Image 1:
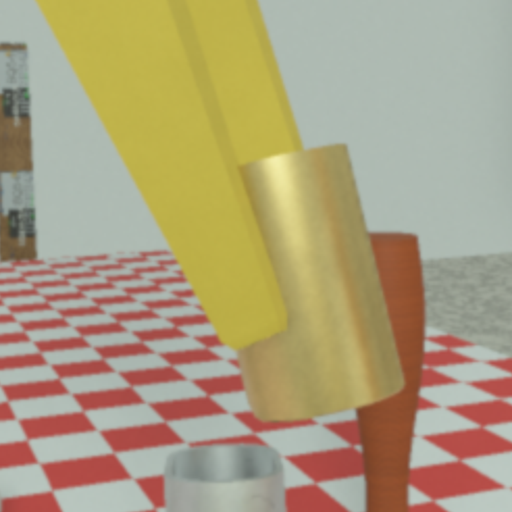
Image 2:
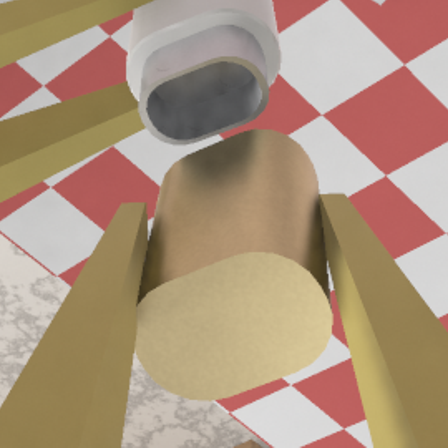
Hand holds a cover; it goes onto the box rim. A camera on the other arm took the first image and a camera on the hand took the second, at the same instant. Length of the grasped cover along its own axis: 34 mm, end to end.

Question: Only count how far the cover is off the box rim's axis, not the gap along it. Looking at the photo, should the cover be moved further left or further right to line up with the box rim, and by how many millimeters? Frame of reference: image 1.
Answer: Further left, 15 mm
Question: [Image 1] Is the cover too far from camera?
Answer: Yes
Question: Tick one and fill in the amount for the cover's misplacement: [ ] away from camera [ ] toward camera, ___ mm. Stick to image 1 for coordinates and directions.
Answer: Away from camera, 1 mm
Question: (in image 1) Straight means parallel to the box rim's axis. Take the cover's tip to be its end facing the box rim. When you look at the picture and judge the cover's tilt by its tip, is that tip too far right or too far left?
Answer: The tip is too far right.
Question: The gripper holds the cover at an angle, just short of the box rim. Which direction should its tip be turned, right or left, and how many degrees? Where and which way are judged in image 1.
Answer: Left, 10 degrees
